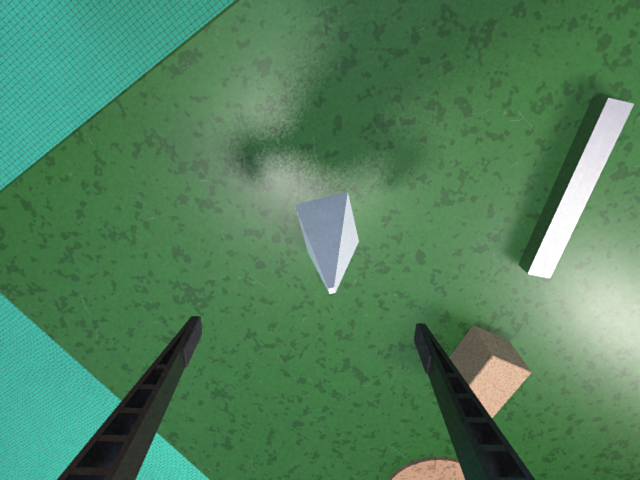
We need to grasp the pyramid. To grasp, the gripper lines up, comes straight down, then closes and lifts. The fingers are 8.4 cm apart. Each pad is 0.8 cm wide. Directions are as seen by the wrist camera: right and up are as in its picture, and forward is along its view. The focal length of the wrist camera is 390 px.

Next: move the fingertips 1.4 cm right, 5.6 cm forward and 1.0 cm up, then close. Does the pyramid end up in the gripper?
Yes

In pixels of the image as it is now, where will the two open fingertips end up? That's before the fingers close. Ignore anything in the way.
(259, 283) and (414, 288)

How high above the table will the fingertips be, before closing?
8.9 cm

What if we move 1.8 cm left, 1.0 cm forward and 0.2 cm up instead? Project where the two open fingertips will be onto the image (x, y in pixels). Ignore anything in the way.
(166, 315) and (367, 321)

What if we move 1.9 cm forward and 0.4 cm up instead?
(214, 305) and (404, 311)

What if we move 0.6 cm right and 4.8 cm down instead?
(216, 447) and (429, 453)

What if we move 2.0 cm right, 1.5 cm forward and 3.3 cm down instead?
(257, 394) and (451, 399)

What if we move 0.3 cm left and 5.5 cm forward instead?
(227, 302) and (384, 307)

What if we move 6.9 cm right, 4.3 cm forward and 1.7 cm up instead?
(365, 273) and (530, 278)

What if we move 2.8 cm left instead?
(130, 324) and (344, 331)
